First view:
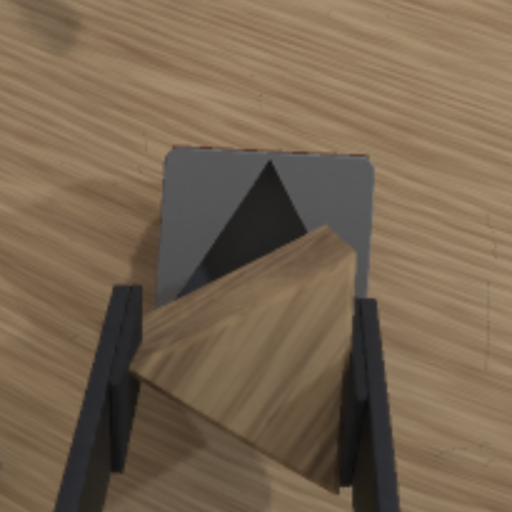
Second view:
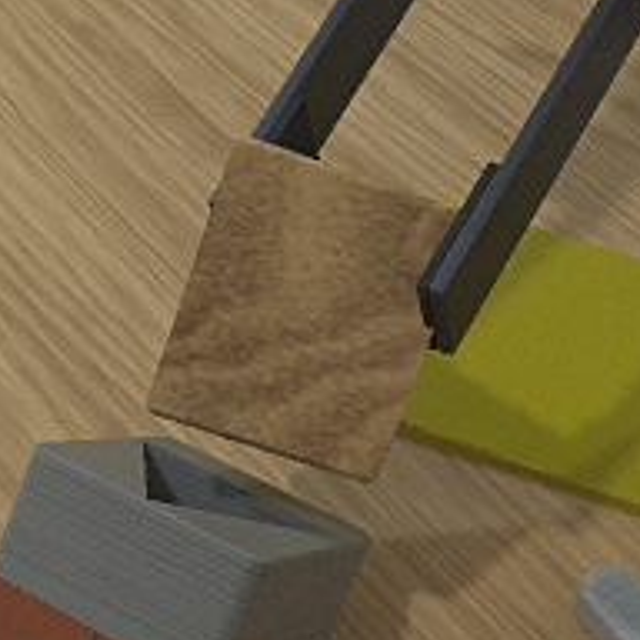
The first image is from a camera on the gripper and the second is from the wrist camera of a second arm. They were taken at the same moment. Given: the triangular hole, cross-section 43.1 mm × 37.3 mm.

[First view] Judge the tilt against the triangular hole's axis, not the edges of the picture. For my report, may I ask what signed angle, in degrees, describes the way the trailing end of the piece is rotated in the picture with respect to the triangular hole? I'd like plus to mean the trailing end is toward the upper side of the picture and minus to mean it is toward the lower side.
-2°

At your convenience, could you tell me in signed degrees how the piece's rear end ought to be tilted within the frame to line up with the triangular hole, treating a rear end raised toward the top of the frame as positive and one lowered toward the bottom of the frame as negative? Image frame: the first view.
+2°

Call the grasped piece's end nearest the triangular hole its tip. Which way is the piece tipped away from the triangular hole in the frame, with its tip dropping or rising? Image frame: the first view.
rising

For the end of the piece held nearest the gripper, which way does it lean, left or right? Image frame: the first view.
right

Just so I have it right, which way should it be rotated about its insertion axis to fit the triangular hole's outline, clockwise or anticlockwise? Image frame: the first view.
Anticlockwise

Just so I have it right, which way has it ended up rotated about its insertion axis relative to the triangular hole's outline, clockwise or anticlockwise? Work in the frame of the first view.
Clockwise

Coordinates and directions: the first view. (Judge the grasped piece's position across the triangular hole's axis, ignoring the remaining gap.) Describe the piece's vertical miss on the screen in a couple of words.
Too far down

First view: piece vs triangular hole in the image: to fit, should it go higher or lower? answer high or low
high
